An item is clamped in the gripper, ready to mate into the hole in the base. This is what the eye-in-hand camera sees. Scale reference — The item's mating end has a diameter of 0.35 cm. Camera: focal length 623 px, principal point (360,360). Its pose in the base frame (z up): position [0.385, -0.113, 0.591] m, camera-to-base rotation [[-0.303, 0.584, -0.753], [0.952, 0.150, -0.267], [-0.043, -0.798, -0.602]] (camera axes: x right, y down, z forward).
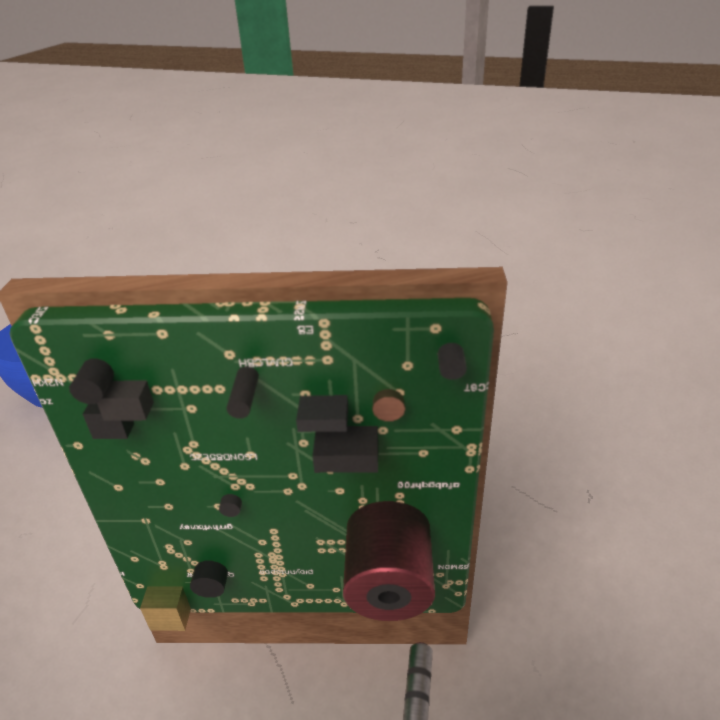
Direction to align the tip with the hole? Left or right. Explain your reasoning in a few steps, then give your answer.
Tip at (421,646), hole at (388,597)
Gap along the axis ≈ 13.5 mm
Pushed straight in, it lands at (417,569)
Its miss has a component of 29.6 px right
Scale that way ≈ 5.74 px/mm
Offset = 29.6 / 5.74 = 5.2 mm
So: left
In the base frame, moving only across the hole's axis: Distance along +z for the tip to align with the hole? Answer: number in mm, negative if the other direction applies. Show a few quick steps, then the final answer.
Move right ≈ -5.1 mm, along [-0.28, 0.96, 0.01]
Move farther from the camera ≈ 8.1 mm, along [0.00, 0.01, -1.00]
z: -5.1 × 0.01 + 8.1 × -1.0 = -8.2 mm
So: -8.2
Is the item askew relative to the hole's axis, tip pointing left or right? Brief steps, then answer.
Tip at (421,646)
10 mm back along its center line: (415,713)
If it were straight, that would be at (425,716)
The difference has a component of 9.1 px left
At about 7.17 px/mm, that's 9.1 / 7.17 = 1.3 mm
Its tail end leans asin(1.3 / 10) = 7° that way, so its tip points right
So: right
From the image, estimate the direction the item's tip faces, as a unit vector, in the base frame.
[-0.99, -0.15, -0.05]
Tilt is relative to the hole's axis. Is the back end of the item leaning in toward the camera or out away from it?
toward
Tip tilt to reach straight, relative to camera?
3° toward the camera.
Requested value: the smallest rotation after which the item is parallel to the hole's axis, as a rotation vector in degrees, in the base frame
[-1, 3, 7]
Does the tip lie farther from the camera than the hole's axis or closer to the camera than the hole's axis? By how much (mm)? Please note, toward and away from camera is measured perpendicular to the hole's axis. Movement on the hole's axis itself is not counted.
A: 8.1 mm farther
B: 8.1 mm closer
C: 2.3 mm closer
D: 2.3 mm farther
B
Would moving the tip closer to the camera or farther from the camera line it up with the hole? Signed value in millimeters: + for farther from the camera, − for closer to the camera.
+8.1
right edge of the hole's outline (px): (399,597)
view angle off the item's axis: 59°
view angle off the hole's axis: 58°
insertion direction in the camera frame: [0.03, -0.60, 0.80]
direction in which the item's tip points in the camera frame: [0.16, -0.56, 0.81]
